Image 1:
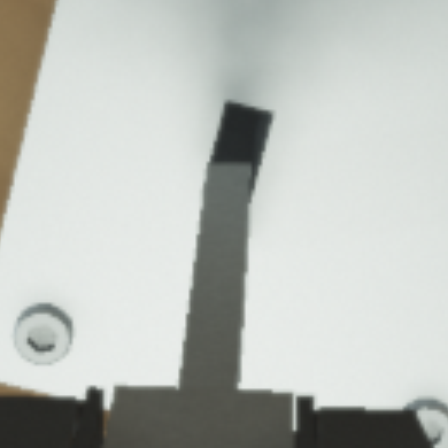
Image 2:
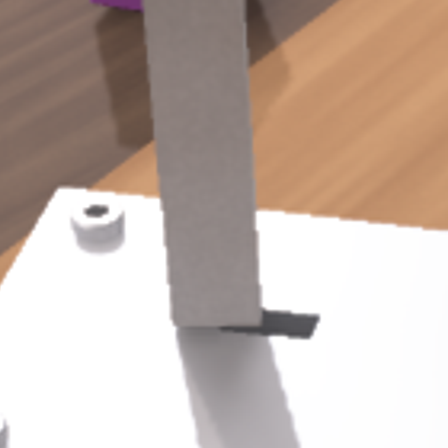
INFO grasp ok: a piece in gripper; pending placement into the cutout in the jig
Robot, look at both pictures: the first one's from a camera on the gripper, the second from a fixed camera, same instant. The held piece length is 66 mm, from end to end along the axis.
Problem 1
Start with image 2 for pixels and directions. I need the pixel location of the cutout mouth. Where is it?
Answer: (270, 322)
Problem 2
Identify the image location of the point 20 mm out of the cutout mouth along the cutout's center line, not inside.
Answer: (258, 123)
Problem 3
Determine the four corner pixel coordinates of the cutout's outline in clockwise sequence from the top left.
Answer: (230, 303), (322, 314), (311, 341), (217, 330)
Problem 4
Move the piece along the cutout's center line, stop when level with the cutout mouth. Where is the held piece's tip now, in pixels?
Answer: (217, 318)
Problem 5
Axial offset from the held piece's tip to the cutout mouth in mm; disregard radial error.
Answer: 0.1 mm
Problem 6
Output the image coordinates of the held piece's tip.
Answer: (217, 316)
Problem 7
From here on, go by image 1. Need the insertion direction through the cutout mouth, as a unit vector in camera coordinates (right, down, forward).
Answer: [0.03, -0.22, 0.97]
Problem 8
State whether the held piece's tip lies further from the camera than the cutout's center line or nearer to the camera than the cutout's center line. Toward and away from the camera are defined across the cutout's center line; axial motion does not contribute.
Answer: Further
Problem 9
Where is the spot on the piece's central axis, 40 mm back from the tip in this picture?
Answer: (207, 422)
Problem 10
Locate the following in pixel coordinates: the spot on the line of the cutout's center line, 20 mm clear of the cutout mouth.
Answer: (230, 240)
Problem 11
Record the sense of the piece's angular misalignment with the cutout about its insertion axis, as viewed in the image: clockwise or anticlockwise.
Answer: anticlockwise
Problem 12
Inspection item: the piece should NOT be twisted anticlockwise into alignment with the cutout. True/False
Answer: True
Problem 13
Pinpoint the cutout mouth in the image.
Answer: (237, 153)
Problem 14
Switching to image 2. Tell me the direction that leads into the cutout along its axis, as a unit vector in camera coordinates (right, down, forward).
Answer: [-0.01, 0.74, 0.67]
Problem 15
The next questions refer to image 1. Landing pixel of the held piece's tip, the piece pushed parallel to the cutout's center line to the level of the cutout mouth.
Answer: (227, 206)
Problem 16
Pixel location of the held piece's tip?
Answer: (227, 207)
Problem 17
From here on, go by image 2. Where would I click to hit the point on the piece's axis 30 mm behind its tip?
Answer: (194, 10)
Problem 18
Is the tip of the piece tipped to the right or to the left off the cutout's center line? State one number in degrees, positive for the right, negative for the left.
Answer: 0
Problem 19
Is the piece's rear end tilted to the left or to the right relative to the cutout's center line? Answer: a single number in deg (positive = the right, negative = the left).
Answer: 0
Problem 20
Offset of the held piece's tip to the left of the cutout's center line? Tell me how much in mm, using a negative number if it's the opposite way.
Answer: 4.7
